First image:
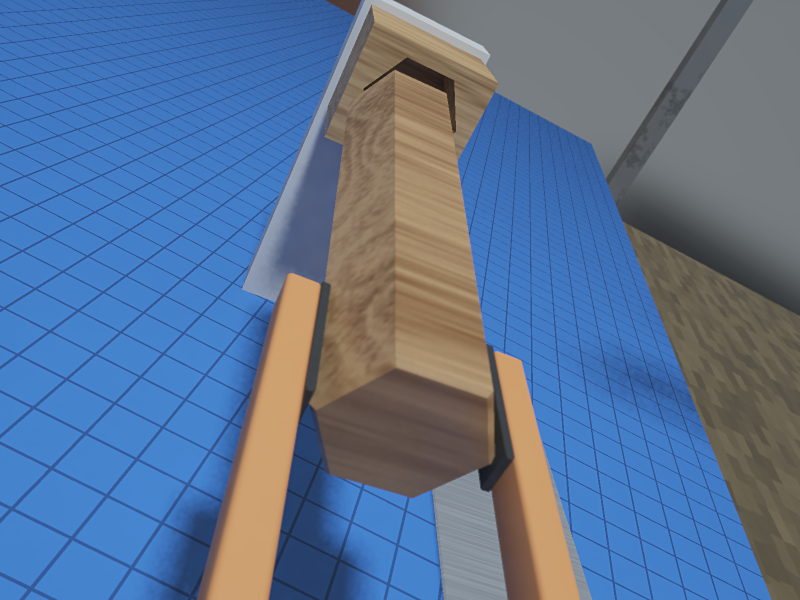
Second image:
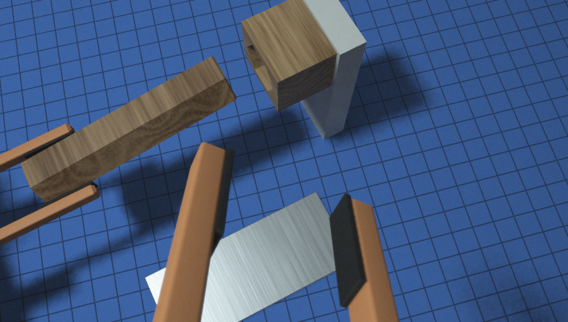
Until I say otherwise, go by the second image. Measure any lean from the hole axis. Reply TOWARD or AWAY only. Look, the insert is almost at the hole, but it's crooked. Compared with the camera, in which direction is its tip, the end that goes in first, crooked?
TOWARD
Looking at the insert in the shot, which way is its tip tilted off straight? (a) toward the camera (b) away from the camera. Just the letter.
a
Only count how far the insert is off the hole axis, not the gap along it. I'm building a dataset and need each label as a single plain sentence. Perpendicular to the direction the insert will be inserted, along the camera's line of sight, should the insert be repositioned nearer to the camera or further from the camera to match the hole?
It should be repositioned nearer to the camera.
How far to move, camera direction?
3 mm toward the camera.
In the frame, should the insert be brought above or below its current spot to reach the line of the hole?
Below
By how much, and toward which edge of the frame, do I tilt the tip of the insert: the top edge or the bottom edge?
4° toward the bottom edge
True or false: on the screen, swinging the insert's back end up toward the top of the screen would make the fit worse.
False
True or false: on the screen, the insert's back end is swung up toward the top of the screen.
False
